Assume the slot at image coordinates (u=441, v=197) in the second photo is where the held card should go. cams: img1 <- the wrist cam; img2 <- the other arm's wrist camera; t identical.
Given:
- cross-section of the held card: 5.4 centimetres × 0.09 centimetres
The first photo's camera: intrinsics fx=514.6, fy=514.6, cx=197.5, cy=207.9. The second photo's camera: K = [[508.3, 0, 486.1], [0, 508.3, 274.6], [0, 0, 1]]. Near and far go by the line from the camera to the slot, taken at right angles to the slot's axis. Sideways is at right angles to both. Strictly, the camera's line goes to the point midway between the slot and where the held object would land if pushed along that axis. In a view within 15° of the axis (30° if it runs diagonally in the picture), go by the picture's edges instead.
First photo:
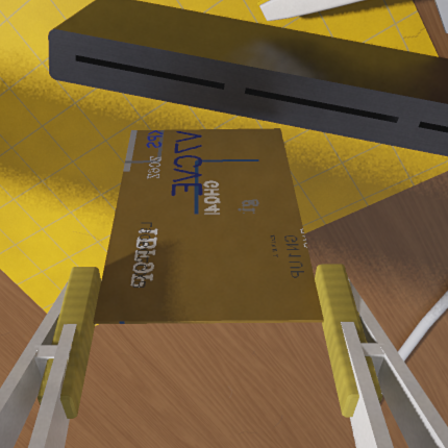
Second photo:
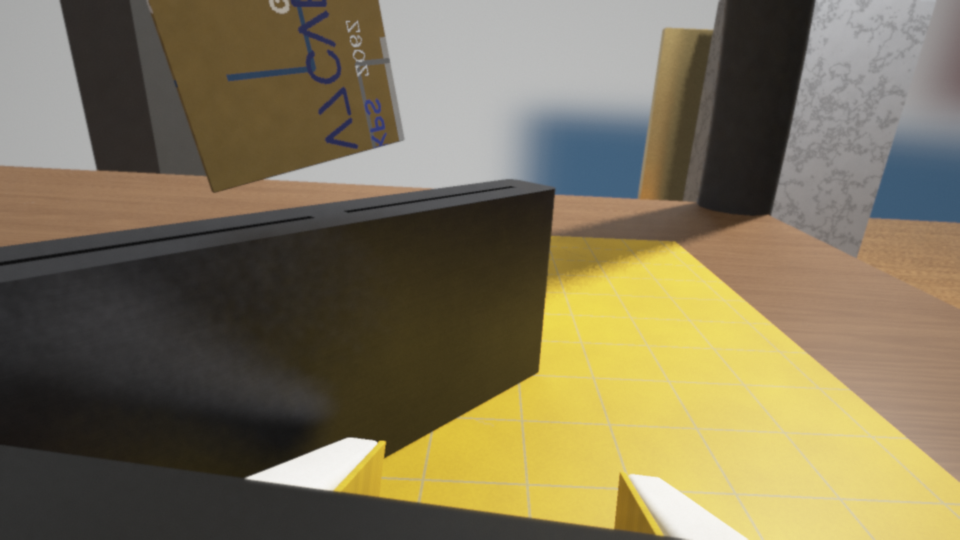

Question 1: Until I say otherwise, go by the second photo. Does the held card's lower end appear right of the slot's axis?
no
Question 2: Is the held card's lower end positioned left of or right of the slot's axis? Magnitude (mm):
left, 28.0 mm
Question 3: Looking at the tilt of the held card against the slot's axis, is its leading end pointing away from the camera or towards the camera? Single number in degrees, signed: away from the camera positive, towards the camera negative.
0.7
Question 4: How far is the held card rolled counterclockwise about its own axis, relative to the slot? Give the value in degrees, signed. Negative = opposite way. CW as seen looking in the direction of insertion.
9.0
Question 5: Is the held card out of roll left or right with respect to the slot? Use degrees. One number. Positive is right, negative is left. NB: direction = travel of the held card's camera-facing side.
9.0
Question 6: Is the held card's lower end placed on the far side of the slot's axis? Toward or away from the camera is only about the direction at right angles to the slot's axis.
no
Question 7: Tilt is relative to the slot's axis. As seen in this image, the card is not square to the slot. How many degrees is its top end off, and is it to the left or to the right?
10.1 degrees, to the left
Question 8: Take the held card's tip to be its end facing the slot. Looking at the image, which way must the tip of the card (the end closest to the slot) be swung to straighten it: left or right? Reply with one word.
left
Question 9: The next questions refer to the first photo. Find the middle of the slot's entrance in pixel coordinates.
(149, 72)
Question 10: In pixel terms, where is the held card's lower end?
(205, 130)
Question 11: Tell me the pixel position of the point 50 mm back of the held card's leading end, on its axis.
(206, 221)
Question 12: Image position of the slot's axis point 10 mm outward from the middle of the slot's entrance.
(143, 81)
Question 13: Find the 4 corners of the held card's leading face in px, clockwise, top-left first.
(135, 130), (276, 128), (276, 130), (135, 132)
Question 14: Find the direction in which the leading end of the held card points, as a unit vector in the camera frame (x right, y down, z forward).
[0.01, -0.64, 0.77]
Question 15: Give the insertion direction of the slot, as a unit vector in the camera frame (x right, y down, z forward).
[0.14, -0.54, 0.83]
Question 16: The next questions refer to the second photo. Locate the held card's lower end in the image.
(324, 162)
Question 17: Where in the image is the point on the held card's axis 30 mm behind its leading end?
(288, 20)
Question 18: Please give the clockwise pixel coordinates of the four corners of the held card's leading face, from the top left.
(218, 191), (398, 141), (401, 141), (221, 191)
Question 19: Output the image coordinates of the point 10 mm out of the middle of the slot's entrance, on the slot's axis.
(442, 157)
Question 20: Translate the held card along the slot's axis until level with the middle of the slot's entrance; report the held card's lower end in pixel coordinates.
(326, 198)
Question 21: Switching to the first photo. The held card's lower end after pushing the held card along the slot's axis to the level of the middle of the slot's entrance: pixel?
(208, 120)
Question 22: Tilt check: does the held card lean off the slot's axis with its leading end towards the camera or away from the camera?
towards
